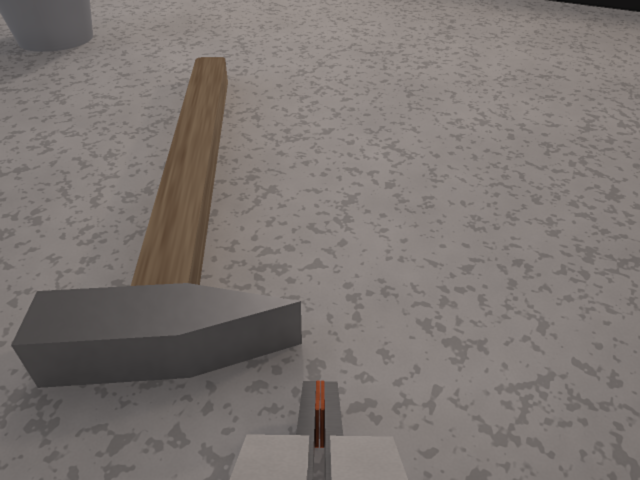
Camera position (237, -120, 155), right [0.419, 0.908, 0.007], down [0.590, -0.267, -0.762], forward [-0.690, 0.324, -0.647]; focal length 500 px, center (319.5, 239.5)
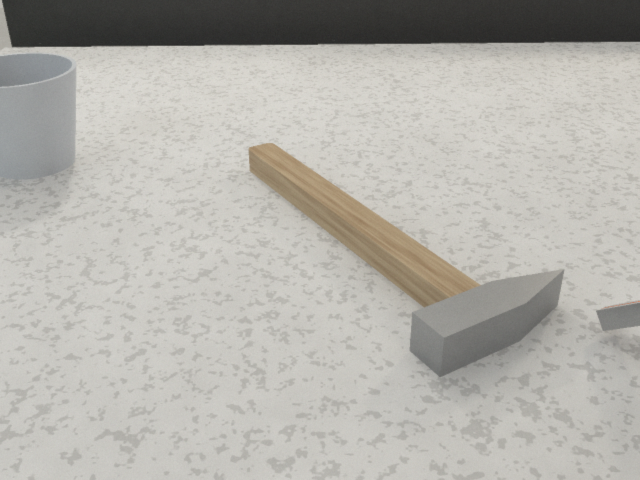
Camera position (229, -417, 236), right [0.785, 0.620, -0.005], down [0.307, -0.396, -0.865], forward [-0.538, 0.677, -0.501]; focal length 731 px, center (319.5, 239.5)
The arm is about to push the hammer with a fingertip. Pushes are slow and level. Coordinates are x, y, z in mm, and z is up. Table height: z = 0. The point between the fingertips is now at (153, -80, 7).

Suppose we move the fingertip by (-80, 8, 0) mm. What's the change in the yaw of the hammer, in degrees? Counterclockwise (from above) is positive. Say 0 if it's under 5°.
42
